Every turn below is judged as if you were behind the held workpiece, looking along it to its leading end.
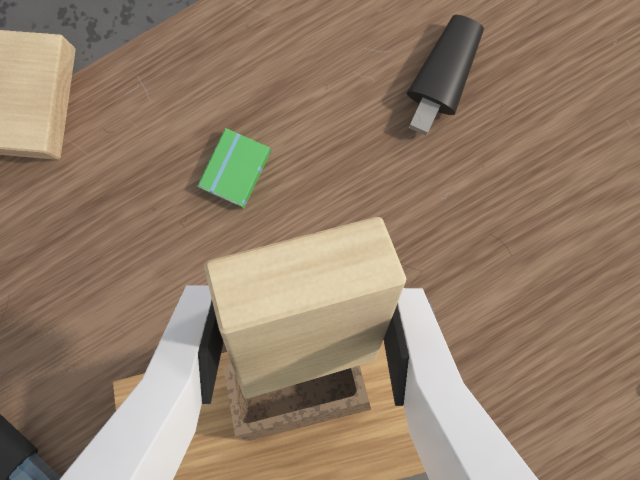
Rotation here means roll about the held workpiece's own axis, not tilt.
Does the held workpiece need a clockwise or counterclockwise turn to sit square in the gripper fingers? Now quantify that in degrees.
Clockwise, 17°

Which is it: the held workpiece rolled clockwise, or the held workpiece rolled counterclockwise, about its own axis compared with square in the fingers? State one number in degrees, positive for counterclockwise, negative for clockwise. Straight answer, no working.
17
